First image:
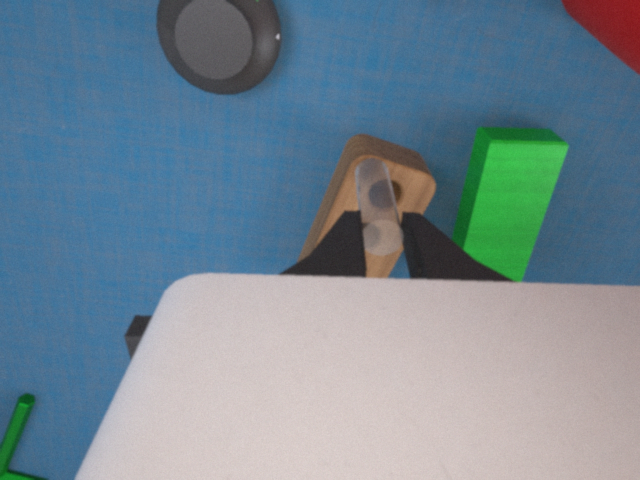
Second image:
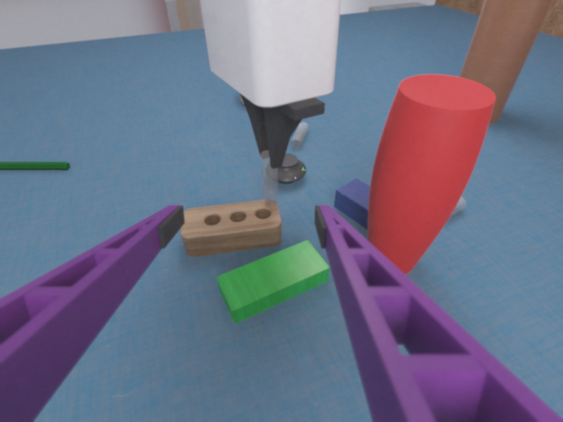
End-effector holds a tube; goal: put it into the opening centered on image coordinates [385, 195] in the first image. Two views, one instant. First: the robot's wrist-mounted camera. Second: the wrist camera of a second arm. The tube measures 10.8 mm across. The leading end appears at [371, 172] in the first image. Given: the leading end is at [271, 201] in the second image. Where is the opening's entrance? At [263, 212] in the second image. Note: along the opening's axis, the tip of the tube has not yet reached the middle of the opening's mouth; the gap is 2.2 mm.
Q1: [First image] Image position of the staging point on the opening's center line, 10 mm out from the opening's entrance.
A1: [389, 209]

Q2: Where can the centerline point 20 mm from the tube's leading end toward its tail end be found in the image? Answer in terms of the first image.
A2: [376, 200]

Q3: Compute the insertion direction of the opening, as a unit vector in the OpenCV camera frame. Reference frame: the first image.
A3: [-0.02, -0.55, 0.83]

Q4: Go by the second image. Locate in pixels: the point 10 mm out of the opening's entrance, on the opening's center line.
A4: [262, 202]

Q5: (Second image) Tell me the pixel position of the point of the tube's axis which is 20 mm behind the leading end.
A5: [269, 179]

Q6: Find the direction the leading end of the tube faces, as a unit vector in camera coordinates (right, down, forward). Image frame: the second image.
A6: [0.02, 0.77, 0.63]

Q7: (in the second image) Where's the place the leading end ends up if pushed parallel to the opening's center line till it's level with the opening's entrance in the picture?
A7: [271, 204]

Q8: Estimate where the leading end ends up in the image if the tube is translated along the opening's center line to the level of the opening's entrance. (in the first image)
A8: [370, 169]

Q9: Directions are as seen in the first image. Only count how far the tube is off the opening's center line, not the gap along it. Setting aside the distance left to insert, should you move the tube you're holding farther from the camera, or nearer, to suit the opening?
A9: Farther

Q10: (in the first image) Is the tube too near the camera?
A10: Yes

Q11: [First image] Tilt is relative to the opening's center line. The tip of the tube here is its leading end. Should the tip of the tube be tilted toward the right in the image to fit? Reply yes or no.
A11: no

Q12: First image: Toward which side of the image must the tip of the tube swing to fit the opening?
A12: Left
